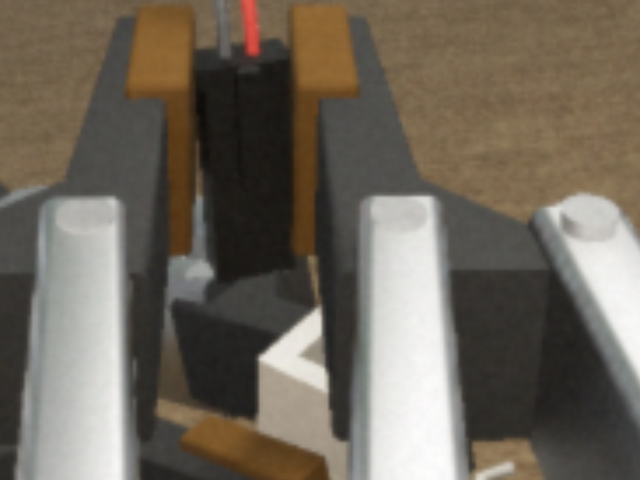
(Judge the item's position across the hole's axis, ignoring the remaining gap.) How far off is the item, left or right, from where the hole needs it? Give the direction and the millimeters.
10.8 mm left
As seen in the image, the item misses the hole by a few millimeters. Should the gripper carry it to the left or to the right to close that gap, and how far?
To the right, 10.8 mm
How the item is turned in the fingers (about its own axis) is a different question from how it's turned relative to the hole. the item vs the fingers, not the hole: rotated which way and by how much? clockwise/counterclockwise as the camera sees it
counterclockwise, 15°
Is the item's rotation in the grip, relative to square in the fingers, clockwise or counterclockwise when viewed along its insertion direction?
Counterclockwise
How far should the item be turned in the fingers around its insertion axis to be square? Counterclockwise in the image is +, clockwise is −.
-15°
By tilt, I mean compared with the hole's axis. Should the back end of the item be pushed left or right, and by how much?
Right, 3°
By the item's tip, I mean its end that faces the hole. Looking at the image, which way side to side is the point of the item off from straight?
Right
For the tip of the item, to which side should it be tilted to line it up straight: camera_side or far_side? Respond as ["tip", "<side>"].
["tip", "far_side"]
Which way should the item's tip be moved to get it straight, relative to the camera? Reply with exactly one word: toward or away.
away
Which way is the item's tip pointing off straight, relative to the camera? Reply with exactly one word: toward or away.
toward
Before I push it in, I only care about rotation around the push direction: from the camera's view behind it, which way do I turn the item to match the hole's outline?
Counterclockwise
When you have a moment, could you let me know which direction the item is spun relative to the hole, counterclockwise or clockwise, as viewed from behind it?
Clockwise
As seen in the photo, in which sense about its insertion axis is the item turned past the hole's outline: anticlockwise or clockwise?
clockwise
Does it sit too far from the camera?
No.
